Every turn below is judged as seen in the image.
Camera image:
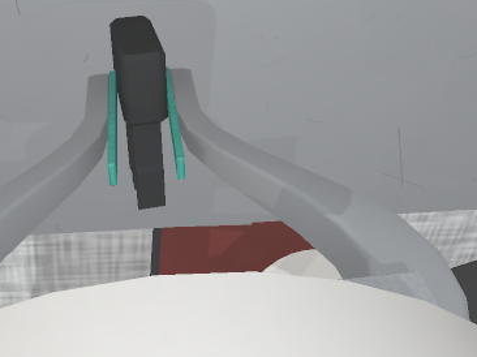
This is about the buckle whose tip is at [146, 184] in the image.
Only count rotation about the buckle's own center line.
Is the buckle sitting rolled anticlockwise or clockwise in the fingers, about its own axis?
anticlockwise
